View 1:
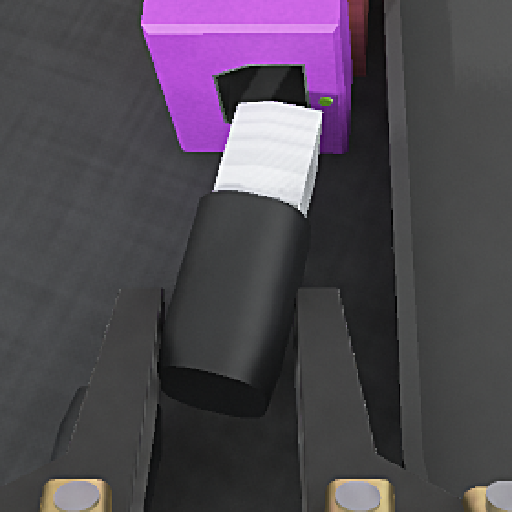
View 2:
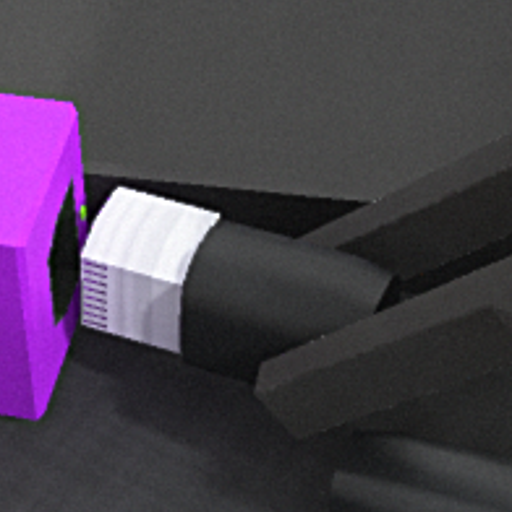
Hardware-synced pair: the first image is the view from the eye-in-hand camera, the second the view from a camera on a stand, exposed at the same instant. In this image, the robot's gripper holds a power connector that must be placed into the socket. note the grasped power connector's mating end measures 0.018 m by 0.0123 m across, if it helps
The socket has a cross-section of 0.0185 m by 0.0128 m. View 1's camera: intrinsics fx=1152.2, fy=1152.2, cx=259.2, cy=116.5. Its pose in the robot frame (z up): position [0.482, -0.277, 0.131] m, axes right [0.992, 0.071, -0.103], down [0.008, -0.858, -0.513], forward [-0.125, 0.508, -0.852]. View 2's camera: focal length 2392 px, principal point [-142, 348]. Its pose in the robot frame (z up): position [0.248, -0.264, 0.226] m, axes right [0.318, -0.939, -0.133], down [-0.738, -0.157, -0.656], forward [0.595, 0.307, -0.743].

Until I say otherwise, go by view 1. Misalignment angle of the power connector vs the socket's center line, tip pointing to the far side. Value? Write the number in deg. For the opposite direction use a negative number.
-1.4
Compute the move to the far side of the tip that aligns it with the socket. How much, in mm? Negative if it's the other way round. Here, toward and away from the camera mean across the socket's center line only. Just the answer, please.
-2.0
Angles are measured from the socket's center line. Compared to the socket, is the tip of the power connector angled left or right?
Right.
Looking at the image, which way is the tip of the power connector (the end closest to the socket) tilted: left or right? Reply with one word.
right
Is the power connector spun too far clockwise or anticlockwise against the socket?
clockwise
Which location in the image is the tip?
[279, 132]
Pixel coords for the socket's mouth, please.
[263, 99]
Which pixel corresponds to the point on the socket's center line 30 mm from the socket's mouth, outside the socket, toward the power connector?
[248, 288]
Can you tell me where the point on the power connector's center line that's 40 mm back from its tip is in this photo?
[212, 391]
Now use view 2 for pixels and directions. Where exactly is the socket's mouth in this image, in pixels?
[64, 259]
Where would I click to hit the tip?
[99, 262]
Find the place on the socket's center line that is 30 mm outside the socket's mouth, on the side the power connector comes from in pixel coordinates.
[281, 291]
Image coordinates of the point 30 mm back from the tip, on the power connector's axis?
[305, 321]
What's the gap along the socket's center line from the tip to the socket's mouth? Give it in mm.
4.2 mm
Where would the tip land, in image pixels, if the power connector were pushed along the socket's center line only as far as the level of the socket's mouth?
[69, 258]
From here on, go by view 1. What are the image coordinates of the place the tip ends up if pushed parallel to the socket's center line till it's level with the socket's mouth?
[281, 108]
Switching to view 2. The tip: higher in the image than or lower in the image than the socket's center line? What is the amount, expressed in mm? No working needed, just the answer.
Higher, 0.2 mm
